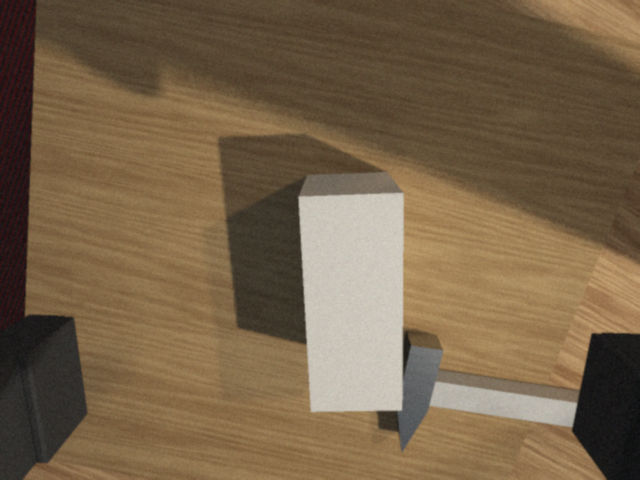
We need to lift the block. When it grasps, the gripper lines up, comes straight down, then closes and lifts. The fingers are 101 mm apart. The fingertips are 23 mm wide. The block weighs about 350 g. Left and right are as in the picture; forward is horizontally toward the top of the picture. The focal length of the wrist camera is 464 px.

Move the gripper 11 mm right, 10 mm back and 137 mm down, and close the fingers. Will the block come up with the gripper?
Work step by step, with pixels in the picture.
Open fingertips: (251, 235) and (457, 241)
Their height above the table: 62 mm
Way in: clear.
The fingers overlap it by 7 mm from their tips.
Width at the pads: 49 mm
Once gripped, the pads press on it head-on.
Weight: about 350 g
Center of mass: (351, 284), 35 mm horizontally from the middle of where it's gripped
The pads can hold that.
Answer: Yes
